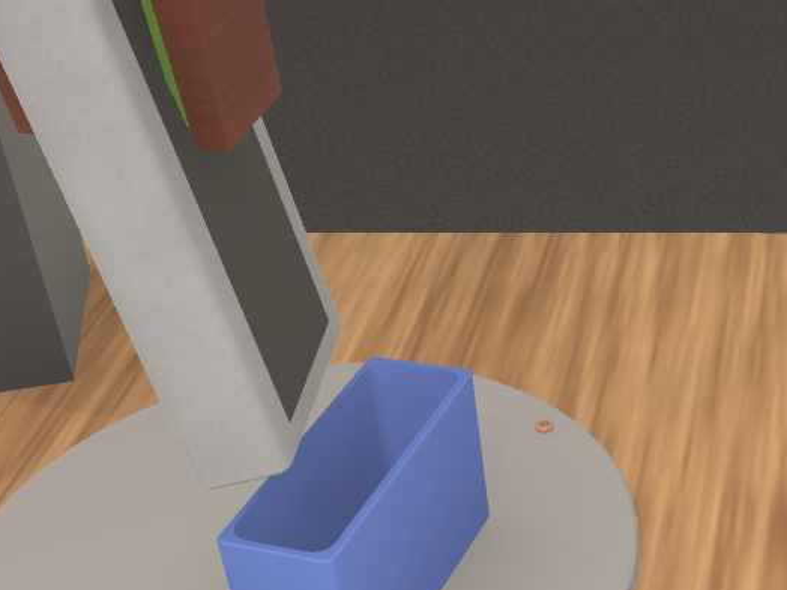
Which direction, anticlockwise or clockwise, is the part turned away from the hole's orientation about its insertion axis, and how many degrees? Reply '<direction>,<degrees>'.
anticlockwise,18
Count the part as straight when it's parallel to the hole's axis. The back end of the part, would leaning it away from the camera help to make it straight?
No
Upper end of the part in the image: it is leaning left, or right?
left
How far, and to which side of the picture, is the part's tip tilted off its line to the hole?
10° to the right
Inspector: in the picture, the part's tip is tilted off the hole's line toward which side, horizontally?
Right
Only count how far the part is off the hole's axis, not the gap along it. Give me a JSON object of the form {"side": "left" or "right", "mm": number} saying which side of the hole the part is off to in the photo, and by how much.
{"side": "left", "mm": 11.9}
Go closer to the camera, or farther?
Closer.
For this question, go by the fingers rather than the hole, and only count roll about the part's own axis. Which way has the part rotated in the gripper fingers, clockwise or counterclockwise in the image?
Counterclockwise
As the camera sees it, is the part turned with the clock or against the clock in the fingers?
against
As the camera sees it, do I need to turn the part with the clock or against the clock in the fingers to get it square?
with
